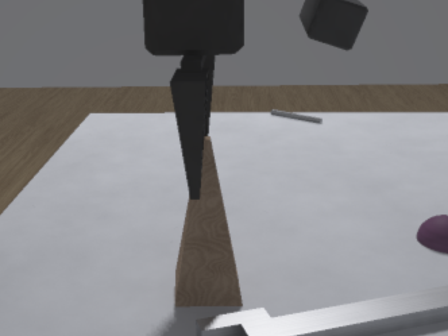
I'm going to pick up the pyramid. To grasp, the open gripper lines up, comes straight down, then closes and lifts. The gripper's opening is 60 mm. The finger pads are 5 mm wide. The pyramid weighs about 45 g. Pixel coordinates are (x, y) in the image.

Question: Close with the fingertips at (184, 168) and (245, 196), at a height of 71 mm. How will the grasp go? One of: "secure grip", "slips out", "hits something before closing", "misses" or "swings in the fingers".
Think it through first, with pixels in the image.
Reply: Way in: clear.
The fingers overlap it by 14 mm from their tips.
They meet a corner or a slope.
That's too steep for friction to hold.
Answer: slips out
